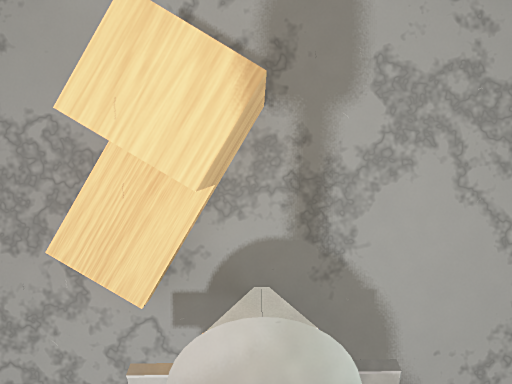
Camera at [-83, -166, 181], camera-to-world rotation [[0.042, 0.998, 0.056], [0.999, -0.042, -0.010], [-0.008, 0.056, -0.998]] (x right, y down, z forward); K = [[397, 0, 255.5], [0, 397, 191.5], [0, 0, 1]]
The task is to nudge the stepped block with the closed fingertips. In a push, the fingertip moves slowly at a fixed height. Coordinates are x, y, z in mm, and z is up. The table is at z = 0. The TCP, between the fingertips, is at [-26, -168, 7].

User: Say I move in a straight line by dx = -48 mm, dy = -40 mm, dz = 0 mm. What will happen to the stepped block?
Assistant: It slides, and turns clockwise by about 25° (seen from above).

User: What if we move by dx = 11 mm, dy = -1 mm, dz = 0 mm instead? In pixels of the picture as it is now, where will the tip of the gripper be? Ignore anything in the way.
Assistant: [261, 323]

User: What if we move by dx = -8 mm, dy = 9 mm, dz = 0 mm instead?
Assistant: [280, 281]

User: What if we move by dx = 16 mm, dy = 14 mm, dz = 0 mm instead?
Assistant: [294, 334]

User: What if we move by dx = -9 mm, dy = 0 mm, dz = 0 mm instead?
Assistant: [260, 278]

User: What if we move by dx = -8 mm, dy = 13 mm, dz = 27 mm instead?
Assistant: [296, 301]
